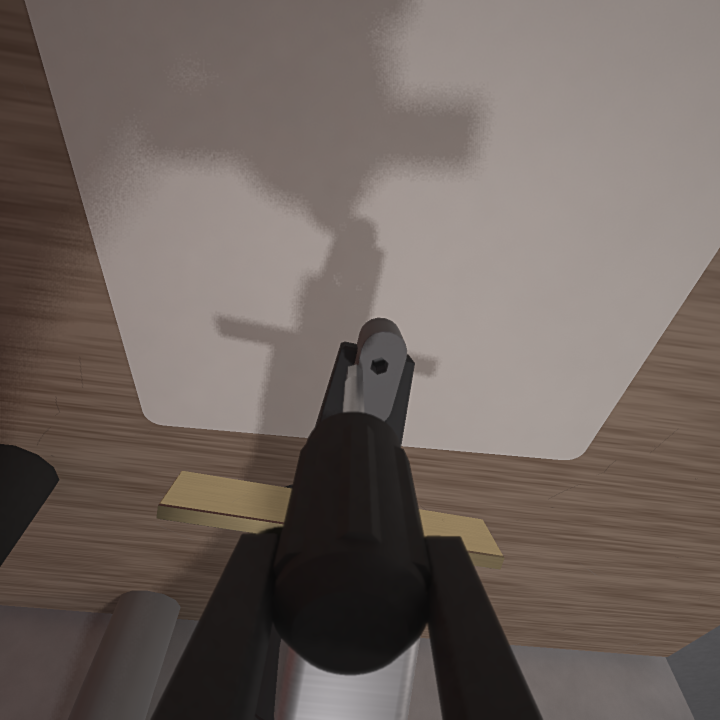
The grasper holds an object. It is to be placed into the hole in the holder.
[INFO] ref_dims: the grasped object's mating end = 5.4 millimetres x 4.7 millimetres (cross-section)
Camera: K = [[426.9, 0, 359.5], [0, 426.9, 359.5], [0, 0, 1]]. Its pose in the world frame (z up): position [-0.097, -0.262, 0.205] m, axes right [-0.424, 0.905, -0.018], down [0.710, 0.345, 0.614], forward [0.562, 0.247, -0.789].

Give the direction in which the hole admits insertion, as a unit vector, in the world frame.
[0.29, 0.07, -0.95]
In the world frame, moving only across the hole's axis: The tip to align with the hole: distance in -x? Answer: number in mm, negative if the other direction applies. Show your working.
Move right ≈ 8.0 mm, along [-0.53, 0.84, -0.10]
Move away from the camera ≈ -0.6 mm, along [0.79, 0.54, 0.28]
x: 8.0 × -0.53 + -0.6 × 0.79 = -4.7 mm
Answer: 4.7
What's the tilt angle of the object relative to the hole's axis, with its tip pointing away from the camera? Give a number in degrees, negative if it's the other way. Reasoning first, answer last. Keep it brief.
If it were straight, the object would be seen about 22° from end-on
It's seen about 22° from end-on
Its tail end leans 22 - 22 = 0°
Answer: 0
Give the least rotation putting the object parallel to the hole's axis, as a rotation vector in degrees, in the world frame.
[-2, 0, -1]
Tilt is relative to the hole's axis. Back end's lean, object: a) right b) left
b
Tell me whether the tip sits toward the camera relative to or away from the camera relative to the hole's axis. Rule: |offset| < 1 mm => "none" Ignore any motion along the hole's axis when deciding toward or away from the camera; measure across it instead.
none
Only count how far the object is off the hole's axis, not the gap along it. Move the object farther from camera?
No
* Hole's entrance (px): [379, 366]
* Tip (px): [354, 372]
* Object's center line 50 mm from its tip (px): [352, 463]
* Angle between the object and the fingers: 0 deg
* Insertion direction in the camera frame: [-0.04, -0.35, 0.94]
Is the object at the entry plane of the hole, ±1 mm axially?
Yes
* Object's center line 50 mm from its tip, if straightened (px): [361, 465]
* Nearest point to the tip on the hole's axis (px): [379, 366]
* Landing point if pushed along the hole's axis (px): [354, 371]
